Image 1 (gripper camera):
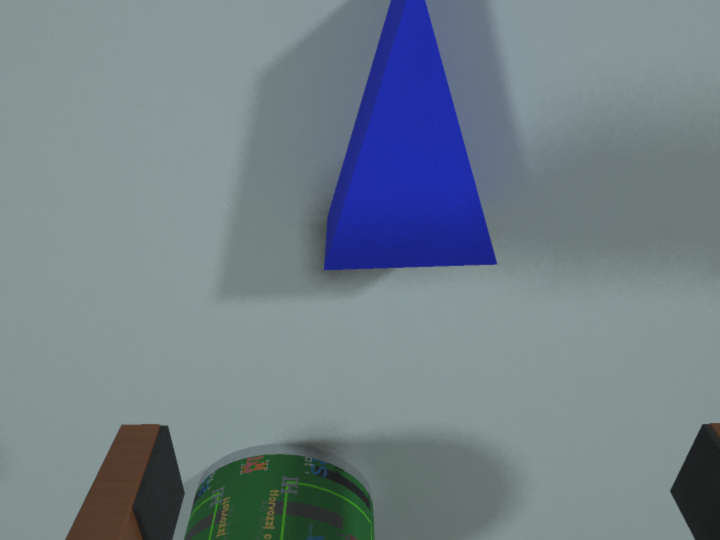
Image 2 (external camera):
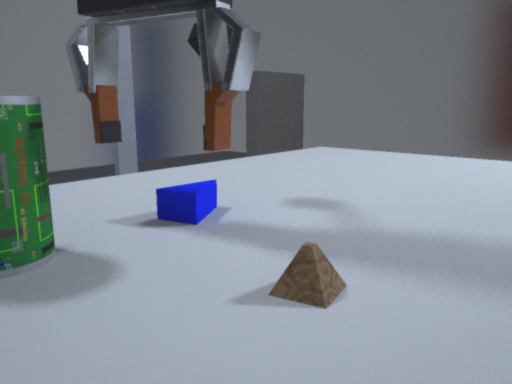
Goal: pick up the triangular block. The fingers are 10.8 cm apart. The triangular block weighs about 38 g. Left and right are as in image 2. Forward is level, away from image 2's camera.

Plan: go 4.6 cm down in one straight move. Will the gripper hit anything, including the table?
No
